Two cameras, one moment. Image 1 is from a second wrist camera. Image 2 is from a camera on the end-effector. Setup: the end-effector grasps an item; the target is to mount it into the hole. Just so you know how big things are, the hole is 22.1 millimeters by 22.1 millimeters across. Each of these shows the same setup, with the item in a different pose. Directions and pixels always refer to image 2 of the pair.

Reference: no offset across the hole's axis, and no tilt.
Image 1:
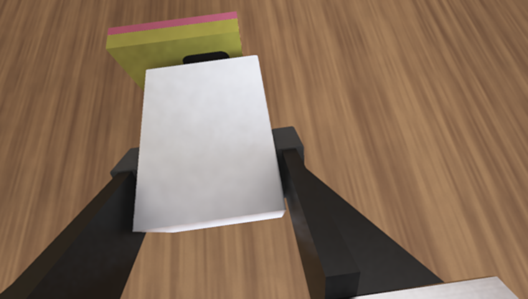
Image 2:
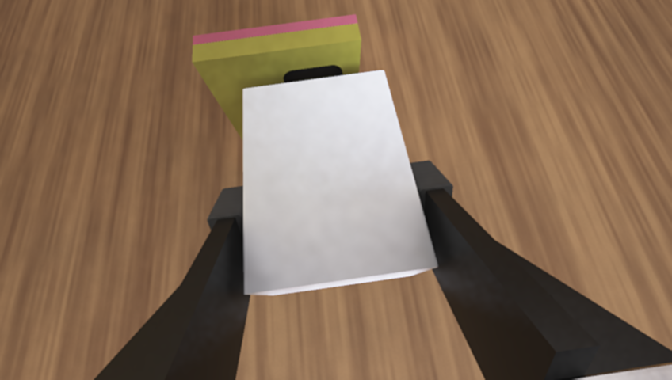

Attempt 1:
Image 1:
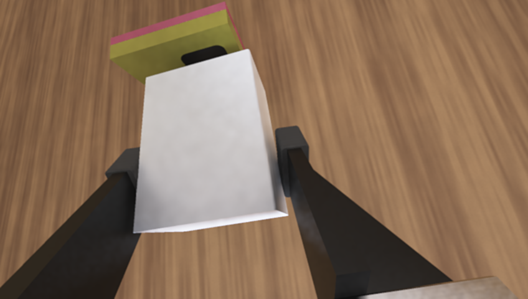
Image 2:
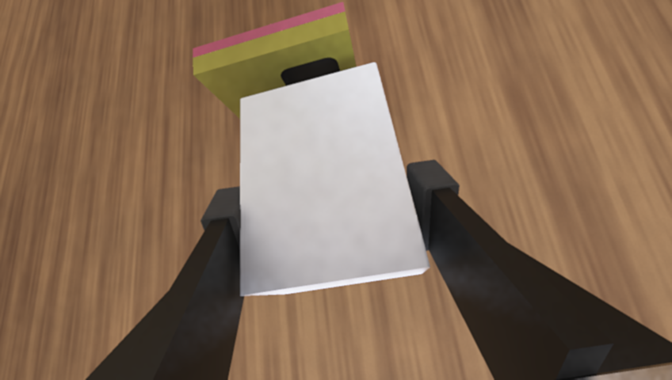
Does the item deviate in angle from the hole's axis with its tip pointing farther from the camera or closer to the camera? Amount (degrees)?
Farther, 3.6°

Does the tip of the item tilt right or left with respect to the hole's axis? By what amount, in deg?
Right, 0.7°

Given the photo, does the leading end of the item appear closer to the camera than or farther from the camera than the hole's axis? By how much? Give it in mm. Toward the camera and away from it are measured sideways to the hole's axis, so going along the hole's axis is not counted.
Farther, 0.1 mm
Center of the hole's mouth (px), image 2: [314, 81]
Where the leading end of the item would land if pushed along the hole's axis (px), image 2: [314, 81]
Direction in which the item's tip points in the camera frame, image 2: [-0.13, -0.93, 0.35]

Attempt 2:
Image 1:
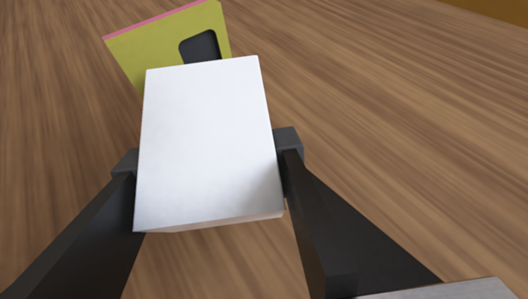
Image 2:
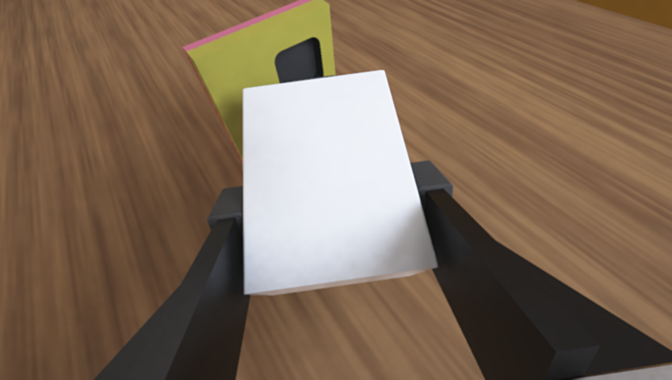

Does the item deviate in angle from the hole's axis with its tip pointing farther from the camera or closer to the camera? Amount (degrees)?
Farther, 3.5°

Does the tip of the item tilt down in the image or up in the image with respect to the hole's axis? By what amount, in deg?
Up, 33.0°

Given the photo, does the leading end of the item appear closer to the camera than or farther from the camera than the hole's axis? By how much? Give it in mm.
Closer, 2.9 mm
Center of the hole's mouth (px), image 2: [301, 69]
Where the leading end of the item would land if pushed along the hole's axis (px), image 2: [290, 75]
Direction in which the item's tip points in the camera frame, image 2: [-0.13, -0.93, 0.35]

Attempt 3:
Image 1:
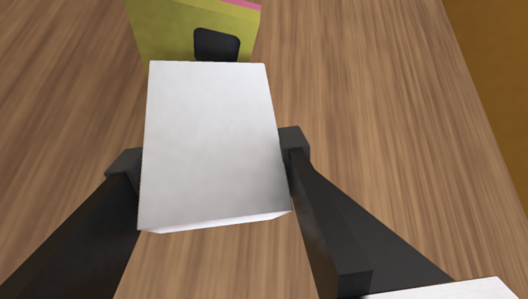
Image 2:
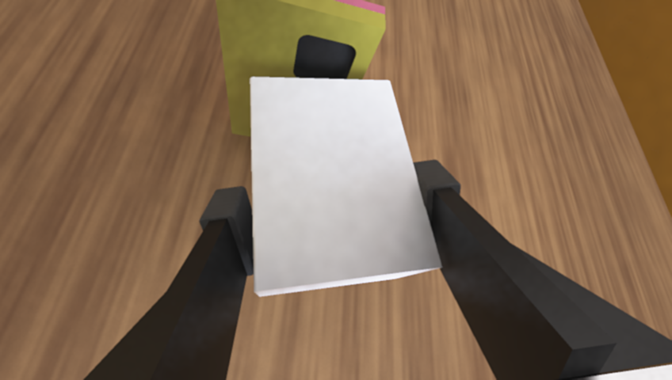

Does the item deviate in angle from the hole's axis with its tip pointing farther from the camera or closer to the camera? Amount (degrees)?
Closer, 2.3°

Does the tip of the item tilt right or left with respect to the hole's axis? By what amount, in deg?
Left, 10.9°

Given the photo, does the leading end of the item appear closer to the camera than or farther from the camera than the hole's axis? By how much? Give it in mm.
Farther, 4.8 mm
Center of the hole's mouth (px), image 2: [323, 63]
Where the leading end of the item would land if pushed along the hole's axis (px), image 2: [317, 72]
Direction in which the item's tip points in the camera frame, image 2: [-0.13, -0.93, 0.35]

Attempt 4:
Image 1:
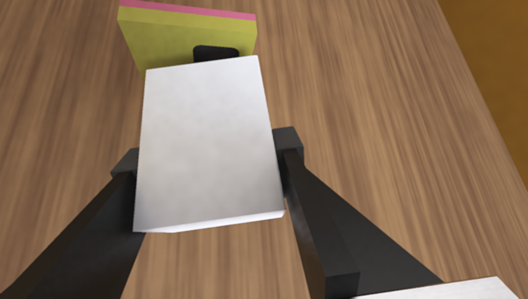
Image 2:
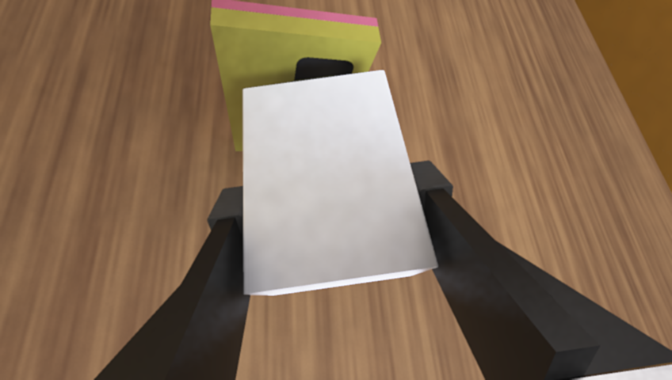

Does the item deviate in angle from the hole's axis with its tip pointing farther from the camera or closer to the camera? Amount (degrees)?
Farther, 0.7°

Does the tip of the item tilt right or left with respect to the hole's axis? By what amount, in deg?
Left, 2.3°

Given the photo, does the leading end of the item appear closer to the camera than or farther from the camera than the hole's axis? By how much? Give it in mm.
Closer, 0.3 mm
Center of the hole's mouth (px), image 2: [322, 79]
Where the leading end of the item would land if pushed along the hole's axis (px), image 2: [314, 79]
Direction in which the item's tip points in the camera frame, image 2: [-0.13, -0.93, 0.35]
